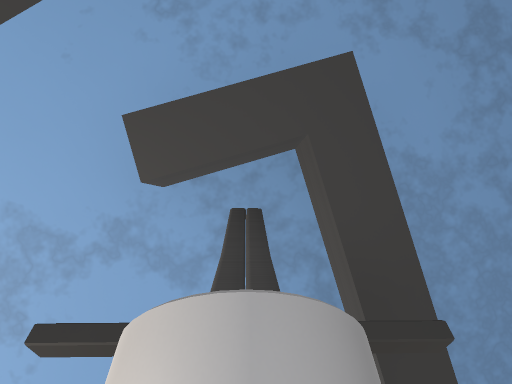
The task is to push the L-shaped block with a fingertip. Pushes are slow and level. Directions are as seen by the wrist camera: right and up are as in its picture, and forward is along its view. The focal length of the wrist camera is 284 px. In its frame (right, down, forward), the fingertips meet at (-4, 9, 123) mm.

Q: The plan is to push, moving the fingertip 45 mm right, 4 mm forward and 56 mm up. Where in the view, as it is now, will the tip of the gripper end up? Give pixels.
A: (346, 85)

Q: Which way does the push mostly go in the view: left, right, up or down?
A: up

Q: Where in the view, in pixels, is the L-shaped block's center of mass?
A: (312, 194)

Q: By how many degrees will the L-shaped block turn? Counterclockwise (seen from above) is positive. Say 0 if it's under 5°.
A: -20

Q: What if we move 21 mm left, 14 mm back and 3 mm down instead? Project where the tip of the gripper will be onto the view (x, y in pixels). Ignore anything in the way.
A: (188, 221)
